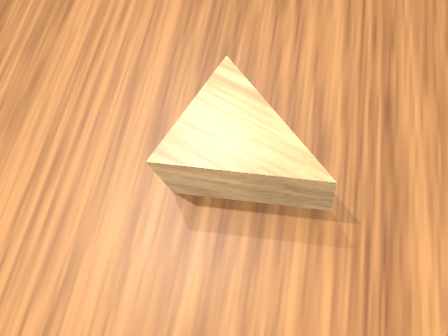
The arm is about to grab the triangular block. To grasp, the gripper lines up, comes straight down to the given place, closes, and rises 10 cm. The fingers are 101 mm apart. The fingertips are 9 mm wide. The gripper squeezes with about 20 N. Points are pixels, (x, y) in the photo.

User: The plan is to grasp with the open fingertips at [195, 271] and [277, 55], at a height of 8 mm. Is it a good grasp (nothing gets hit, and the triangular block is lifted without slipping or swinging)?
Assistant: Yes.
